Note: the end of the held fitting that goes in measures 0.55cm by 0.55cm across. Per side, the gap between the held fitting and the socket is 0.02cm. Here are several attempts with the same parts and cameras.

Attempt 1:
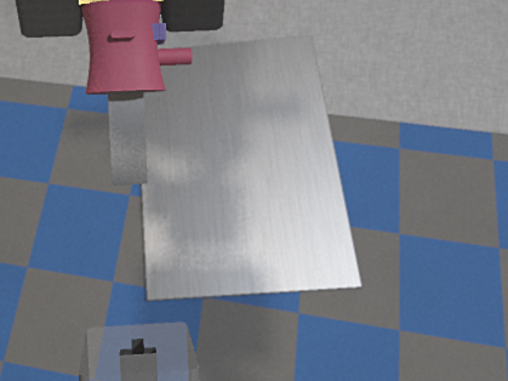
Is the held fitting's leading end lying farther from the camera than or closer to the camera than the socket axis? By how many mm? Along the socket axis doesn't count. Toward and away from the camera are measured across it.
0.0 mm
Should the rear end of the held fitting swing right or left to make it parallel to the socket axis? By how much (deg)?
0.0 degrees
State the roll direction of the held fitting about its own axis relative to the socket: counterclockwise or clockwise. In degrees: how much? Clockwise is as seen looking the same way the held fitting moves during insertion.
0.0 degrees
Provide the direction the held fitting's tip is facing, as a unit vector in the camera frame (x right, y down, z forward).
[0.05, 1.00, 0.05]

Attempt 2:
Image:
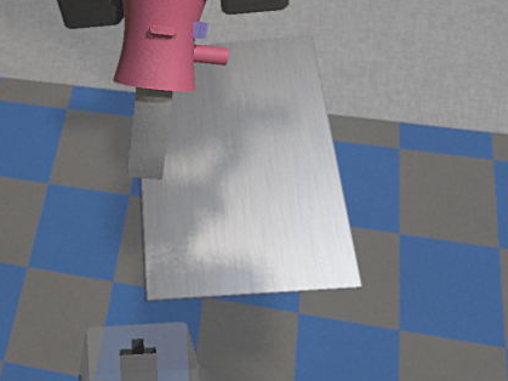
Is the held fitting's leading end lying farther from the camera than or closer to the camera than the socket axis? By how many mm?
0.0 mm
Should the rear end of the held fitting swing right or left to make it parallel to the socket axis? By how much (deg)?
Left, 8.4 degrees
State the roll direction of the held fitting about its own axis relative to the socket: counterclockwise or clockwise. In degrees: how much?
Counterclockwise, 0.7 degrees
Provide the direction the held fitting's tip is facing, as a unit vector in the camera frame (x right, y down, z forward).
[-0.11, 0.97, 0.23]

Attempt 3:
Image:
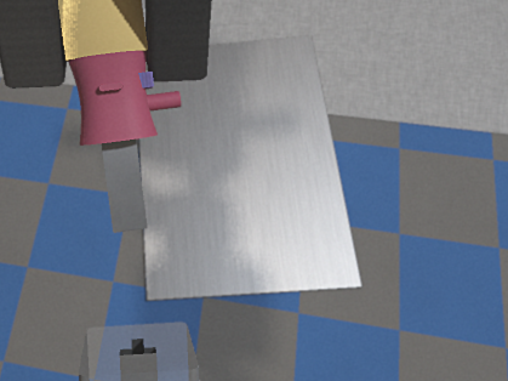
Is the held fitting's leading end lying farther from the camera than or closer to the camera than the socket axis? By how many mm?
Farther, 1.3 mm
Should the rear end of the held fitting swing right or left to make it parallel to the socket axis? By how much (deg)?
Right, 4.7 degrees
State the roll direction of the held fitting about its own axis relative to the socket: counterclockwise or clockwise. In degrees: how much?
Clockwise, 0.1 degrees
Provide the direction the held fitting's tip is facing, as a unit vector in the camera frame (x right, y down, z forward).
[0.13, 0.99, 0.05]

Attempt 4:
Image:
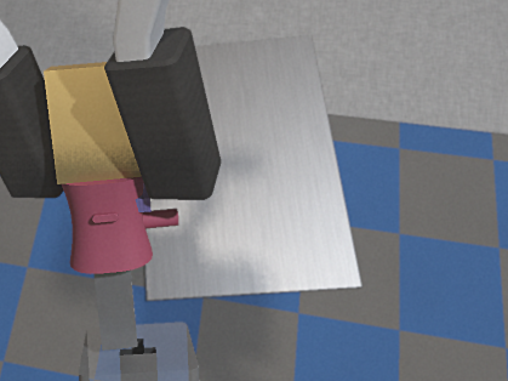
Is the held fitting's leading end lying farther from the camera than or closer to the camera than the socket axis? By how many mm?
Closer, 1.2 mm
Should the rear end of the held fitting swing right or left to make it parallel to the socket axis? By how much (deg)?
Right, 2.5 degrees
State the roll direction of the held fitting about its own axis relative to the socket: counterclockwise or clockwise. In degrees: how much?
Counterclockwise, 0.1 degrees
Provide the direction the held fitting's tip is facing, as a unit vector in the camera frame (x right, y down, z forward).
[0.08, 0.97, 0.22]

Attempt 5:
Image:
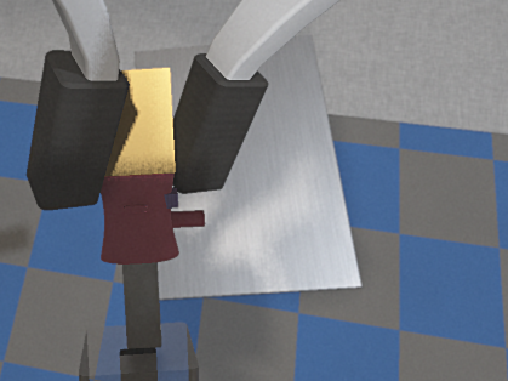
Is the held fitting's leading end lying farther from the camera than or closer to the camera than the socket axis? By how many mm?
Farther, 0.2 mm
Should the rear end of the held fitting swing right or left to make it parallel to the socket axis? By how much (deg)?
Right, 0.6 degrees
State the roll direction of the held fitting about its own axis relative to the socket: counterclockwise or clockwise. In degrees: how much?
Clockwise, 3.9 degrees
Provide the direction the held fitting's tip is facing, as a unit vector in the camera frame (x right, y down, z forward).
[0.06, 1.00, 0.05]

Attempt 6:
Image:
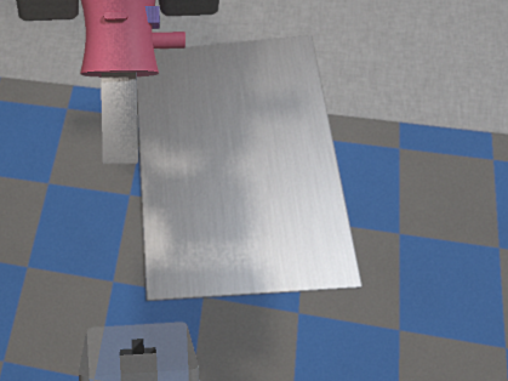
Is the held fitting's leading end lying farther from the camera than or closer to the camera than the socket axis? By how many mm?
Farther, 1.7 mm
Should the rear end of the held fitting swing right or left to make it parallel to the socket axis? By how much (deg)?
Left, 1.7 degrees
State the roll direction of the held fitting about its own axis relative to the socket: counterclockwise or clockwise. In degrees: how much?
Clockwise, 4.1 degrees
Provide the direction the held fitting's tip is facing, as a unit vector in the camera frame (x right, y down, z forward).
[0.02, 1.00, 0.03]
